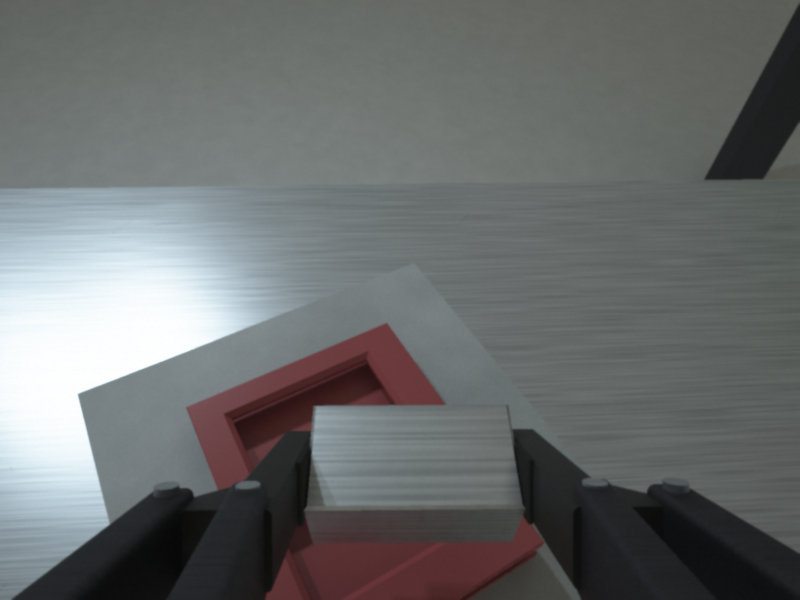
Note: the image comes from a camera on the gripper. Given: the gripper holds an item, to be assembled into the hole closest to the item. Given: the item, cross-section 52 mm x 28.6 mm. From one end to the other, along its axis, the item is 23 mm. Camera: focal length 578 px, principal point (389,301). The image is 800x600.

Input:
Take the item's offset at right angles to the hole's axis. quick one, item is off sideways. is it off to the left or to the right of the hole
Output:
to the right
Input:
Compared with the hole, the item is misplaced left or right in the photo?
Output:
Right
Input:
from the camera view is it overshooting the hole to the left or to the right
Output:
to the right
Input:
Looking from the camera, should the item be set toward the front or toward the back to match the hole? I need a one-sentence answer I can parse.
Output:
It should be set toward the back.
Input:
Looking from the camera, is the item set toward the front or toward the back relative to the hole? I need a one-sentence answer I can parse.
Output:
It is set toward the front.
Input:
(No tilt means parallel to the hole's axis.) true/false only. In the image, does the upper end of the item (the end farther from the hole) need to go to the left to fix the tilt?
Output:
false
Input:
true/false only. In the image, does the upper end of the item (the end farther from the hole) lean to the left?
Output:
true
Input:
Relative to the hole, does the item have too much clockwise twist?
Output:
Yes.
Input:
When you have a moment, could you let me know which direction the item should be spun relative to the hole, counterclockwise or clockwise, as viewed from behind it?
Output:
Counterclockwise
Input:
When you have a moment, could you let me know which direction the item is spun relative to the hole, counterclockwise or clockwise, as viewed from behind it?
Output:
Clockwise
